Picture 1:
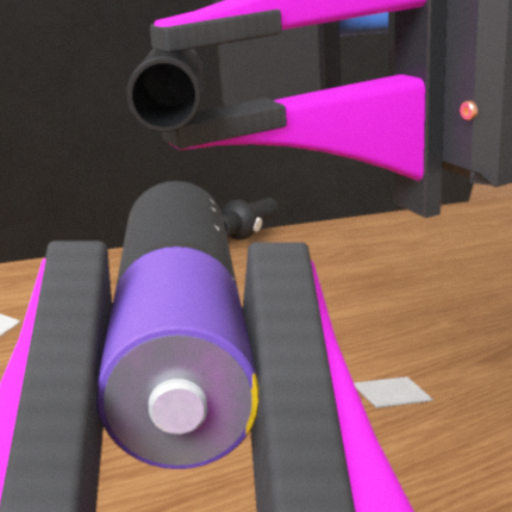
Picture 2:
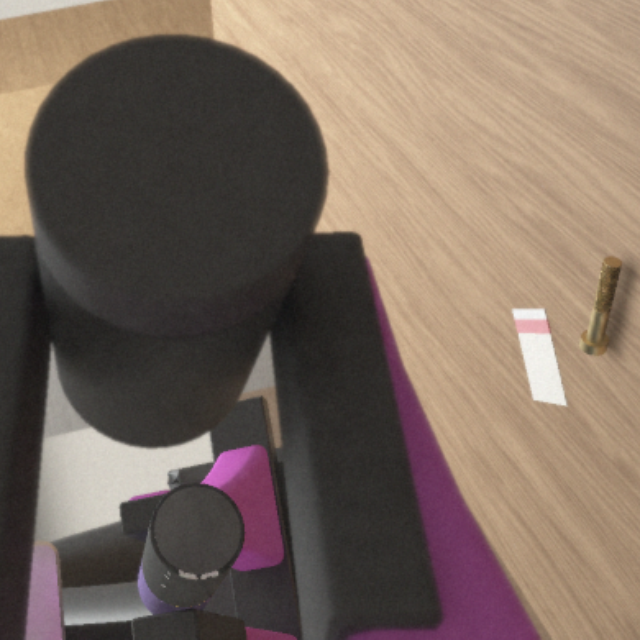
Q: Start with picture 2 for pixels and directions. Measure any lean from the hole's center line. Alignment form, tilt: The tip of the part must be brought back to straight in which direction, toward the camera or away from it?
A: The tip must be brought back 3.7° toward the camera.
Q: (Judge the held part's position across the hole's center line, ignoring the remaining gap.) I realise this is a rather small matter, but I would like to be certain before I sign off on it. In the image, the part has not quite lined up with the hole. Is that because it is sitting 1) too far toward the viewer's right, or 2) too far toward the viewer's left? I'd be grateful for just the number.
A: 1
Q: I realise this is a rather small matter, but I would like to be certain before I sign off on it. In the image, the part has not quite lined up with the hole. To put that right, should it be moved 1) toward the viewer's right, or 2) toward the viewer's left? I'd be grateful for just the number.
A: 2
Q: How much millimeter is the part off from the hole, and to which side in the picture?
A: 10.7 mm to the right
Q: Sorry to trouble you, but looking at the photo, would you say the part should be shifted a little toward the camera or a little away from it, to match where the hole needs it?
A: away
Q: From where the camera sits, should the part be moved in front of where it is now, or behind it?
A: behind
